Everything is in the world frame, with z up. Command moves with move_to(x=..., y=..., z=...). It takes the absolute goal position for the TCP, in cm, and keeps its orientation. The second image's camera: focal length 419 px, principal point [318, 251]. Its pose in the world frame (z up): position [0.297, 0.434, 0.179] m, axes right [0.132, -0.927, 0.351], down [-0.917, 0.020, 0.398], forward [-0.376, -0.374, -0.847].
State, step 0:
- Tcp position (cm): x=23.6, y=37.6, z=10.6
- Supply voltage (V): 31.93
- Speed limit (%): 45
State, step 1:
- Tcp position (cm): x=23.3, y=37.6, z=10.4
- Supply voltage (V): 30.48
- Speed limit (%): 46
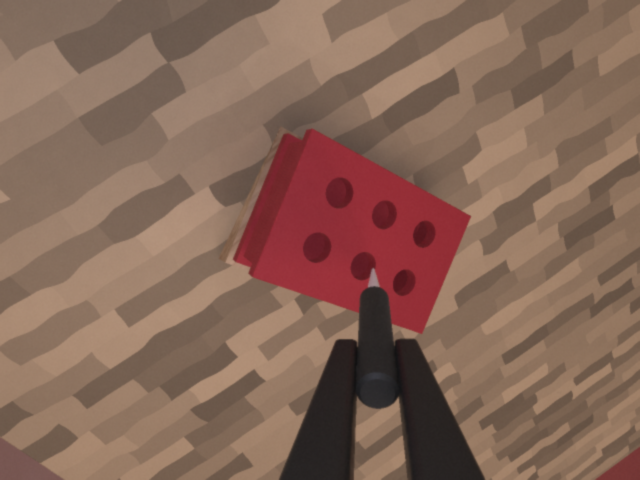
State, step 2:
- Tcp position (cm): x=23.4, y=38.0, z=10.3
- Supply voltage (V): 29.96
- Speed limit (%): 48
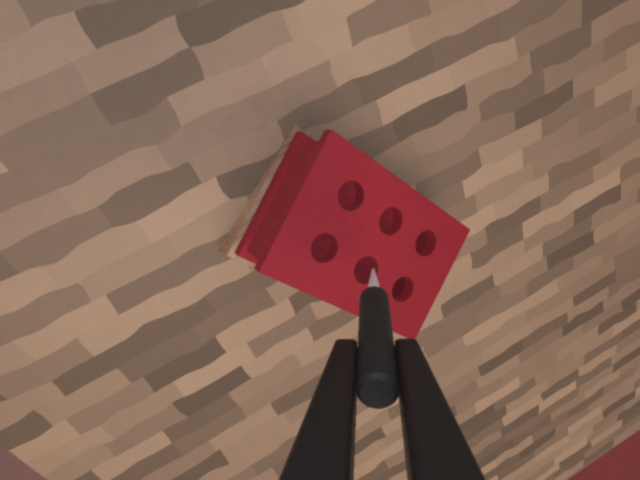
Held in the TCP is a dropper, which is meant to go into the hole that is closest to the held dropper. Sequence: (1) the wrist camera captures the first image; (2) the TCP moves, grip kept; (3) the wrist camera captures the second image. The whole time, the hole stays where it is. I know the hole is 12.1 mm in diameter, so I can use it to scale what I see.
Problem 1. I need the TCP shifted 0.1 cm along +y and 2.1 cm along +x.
move_to(x=25.5, y=38.1, z=10.3)
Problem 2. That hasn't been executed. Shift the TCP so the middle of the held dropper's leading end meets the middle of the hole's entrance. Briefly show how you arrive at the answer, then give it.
Now at x=23.4, y=38.0, z=10.3
Move by x=-0.5, y=-0.3, z=-1.0
x: 23.4 - 0.5 = 22.9
y: 38.0 - 0.3 = 37.7
z: 10.3 - 1.0 = 9.3
=> move_to(x=22.9, y=37.7, z=9.3)
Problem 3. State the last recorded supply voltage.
29.96 V
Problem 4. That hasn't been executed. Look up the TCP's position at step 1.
x=23.3, y=37.6, z=10.4
